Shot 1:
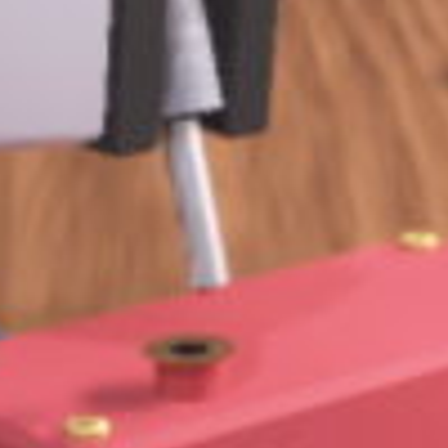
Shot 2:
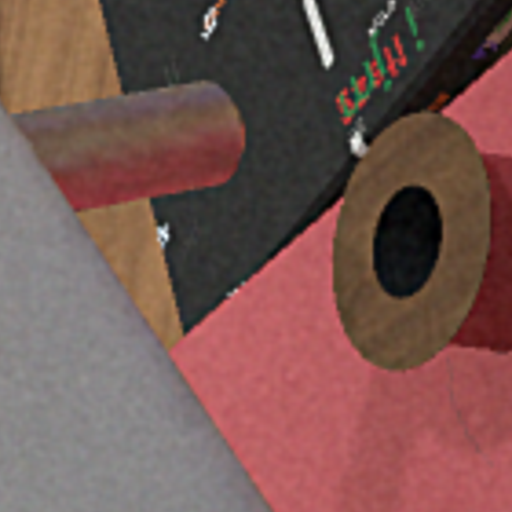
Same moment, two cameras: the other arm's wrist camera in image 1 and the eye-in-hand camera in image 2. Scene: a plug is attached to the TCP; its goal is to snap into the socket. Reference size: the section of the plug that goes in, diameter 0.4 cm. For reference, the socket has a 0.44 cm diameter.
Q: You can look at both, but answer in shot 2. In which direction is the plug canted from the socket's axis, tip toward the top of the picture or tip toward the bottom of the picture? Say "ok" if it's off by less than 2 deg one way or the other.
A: up
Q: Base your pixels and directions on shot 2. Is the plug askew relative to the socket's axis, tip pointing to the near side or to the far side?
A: far side
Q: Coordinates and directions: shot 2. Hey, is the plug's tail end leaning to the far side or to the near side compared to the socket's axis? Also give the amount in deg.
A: near side, 8 deg
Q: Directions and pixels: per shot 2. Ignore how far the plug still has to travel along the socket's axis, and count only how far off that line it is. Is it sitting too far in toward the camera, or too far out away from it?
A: Too far out away from it
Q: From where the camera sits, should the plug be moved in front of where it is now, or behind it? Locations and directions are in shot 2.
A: in front
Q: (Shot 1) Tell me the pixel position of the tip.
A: (210, 291)
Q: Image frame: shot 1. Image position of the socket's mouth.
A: (189, 349)
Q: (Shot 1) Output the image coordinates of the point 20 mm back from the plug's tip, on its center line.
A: (172, 96)
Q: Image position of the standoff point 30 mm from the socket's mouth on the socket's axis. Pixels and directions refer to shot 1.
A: (177, 64)
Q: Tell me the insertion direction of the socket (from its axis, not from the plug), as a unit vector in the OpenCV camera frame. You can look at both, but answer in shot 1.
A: [0.00, 0.90, 0.43]
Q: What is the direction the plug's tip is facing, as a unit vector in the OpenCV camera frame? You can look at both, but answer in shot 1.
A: [0.18, 0.97, 0.19]
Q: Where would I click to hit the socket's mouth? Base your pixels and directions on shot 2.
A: (407, 241)
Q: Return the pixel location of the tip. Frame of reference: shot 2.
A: (221, 130)
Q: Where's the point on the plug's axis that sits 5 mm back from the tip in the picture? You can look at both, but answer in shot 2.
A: (111, 151)
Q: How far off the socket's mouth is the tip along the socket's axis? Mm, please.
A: 7.2 mm
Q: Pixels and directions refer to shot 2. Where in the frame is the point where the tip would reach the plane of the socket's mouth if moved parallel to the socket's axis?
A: (387, 153)
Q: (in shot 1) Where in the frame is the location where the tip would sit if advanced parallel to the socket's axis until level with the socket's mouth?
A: (213, 358)
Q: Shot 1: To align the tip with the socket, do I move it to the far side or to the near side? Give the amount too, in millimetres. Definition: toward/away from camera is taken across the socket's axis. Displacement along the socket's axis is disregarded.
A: far side, 3.2 mm
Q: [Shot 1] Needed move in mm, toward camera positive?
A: -3.2 mm
